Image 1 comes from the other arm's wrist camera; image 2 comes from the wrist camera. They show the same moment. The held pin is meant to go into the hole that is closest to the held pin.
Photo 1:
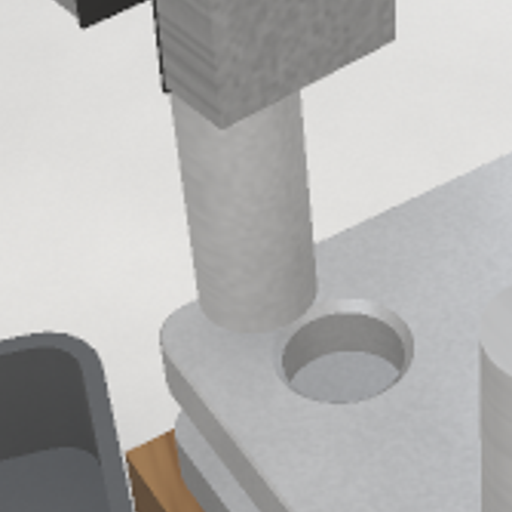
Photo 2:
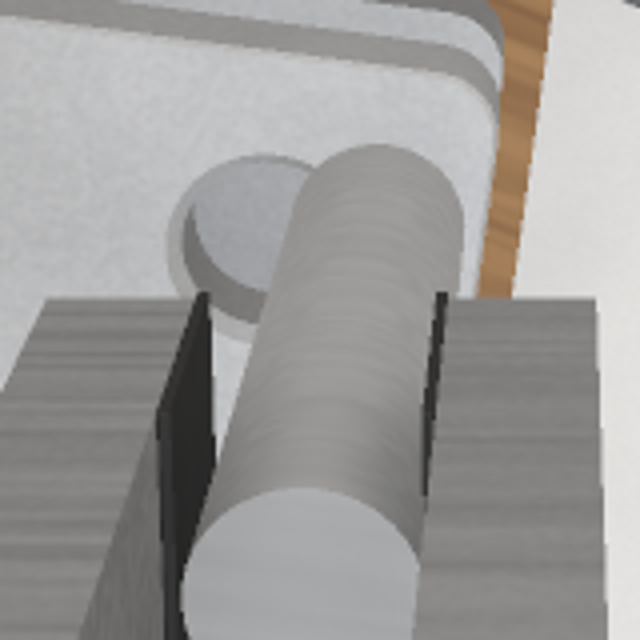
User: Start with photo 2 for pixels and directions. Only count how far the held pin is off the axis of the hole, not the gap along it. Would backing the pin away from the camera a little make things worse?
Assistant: No
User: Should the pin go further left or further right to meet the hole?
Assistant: left
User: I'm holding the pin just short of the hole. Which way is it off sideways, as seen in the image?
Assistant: Right.
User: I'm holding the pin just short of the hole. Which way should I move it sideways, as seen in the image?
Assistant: Left.
